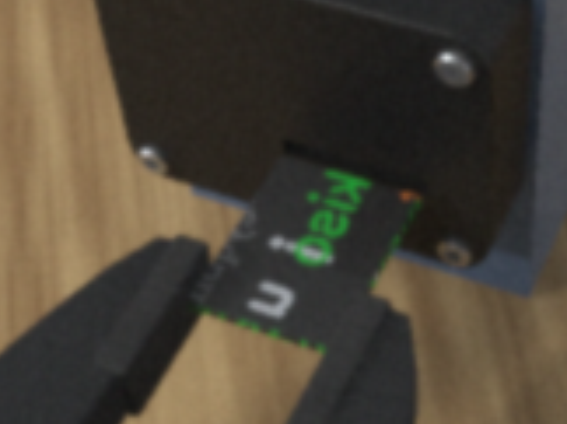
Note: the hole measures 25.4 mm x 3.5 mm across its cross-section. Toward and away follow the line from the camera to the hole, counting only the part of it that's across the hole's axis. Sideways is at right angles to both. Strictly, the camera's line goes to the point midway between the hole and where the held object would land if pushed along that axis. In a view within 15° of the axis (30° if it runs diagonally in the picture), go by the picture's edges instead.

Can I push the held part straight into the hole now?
Yes. It's lined up and straight, so guide it straight in.
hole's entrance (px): (354, 167)
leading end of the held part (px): (350, 179)
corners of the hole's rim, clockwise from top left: (282, 138), (427, 181), (427, 196), (283, 153)
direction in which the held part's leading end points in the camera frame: [0.36, -0.71, 0.60]
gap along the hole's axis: 3 mm
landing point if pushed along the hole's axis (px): (356, 167)
